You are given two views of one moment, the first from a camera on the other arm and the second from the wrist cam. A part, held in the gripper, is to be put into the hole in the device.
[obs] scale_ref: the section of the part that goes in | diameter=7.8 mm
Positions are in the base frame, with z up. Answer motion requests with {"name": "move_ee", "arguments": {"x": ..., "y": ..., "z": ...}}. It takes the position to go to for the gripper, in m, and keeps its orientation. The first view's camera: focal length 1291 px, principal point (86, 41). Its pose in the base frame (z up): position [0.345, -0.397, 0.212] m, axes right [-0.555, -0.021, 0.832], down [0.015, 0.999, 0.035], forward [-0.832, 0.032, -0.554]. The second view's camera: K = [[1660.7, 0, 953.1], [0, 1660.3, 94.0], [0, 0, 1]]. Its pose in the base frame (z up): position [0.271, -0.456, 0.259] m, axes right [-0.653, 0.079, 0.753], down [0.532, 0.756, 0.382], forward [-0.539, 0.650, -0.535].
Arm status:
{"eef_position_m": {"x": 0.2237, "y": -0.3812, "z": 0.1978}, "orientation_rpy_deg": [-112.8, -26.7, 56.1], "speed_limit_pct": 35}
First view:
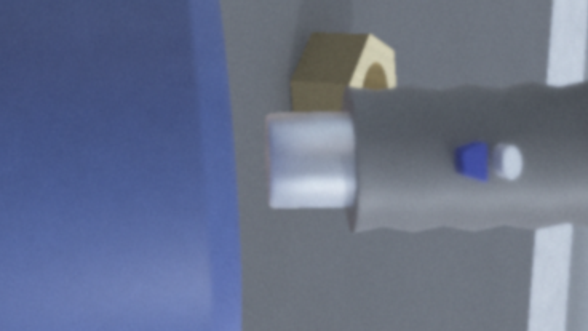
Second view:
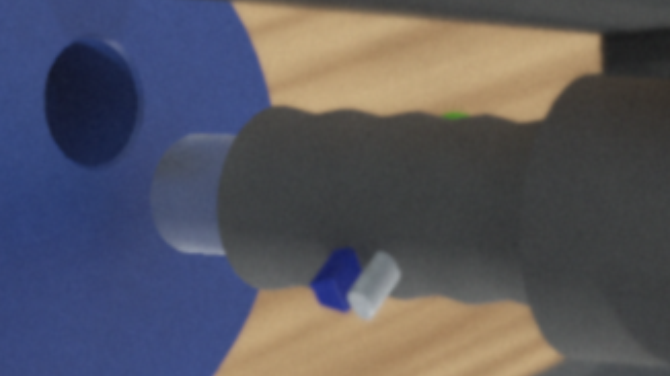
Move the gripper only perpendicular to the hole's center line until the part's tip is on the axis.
{"name": "move_ee", "arguments": {"x": 0.2230, "y": -0.3881, "z": 0.1966}}

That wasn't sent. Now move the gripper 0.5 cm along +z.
{"name": "move_ee", "arguments": {"x": 0.2237, "y": -0.3812, "z": 0.2028}}

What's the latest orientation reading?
[-112.8, -26.7, 56.1]
